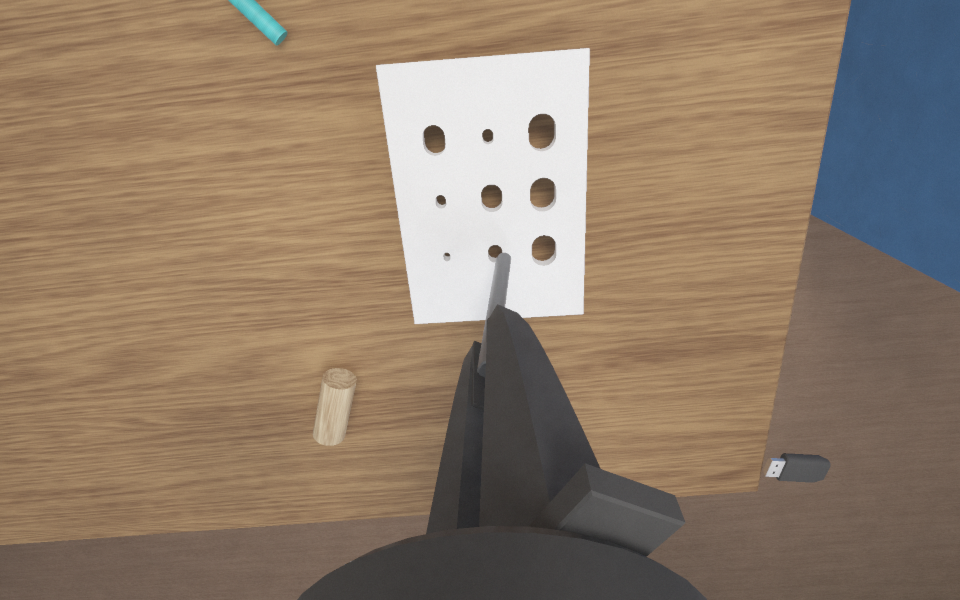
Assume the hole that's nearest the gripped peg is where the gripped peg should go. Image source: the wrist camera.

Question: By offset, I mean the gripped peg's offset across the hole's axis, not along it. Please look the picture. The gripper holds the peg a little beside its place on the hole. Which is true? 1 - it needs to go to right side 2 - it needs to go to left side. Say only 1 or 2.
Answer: 2
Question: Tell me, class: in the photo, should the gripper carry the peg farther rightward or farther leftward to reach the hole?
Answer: It should carry it farther leftward.
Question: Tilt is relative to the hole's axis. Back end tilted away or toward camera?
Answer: away
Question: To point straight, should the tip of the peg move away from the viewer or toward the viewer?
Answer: away
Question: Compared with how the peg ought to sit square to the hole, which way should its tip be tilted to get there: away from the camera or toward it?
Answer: Away from the camera
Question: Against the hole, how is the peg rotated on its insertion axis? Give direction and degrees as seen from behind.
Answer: Clockwise 31°
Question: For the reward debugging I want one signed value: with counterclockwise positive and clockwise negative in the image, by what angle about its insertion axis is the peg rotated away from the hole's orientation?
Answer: -31°
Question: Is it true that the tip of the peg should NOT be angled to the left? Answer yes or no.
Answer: no
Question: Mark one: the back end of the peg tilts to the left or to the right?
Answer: left
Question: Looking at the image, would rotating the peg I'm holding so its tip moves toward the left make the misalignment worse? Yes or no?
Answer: No
